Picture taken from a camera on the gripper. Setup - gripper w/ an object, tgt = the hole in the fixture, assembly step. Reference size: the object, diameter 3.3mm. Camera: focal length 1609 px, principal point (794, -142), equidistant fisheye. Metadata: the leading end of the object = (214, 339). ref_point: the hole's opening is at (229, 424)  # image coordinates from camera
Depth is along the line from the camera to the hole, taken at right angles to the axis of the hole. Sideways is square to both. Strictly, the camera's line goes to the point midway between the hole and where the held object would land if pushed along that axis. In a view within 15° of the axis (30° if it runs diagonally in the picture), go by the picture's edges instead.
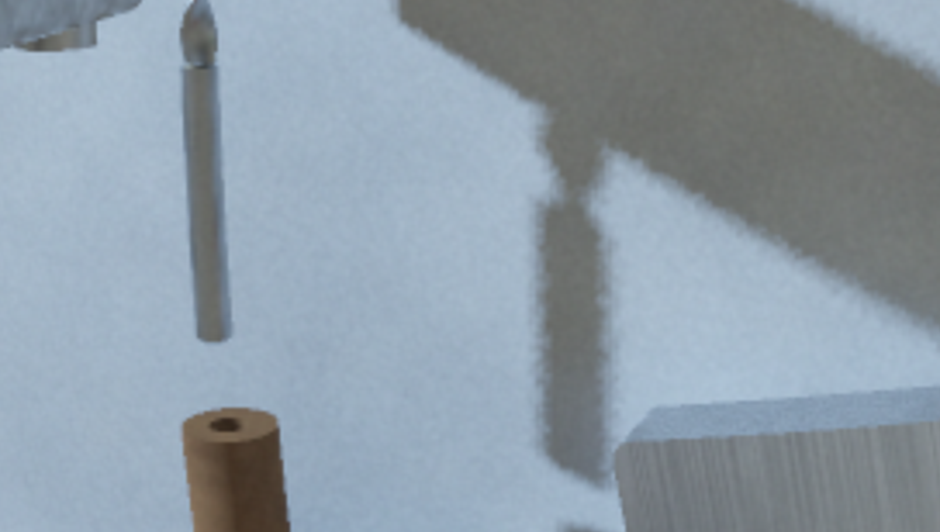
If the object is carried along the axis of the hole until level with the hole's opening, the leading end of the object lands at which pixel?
(222, 411)

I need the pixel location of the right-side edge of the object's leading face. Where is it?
(233, 338)

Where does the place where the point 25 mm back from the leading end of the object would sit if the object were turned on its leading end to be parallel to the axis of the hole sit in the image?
(193, 56)

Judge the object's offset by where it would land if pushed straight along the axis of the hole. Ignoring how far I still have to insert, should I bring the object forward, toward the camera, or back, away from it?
I should bring it forward.

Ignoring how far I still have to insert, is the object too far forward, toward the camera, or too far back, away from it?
It's too far back.

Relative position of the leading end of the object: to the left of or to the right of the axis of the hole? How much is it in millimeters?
Left, 0.5 mm

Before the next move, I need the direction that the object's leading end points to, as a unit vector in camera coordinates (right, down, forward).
[-0.01, 1.00, 0.03]

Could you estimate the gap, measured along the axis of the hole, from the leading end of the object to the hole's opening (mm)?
6.8 mm
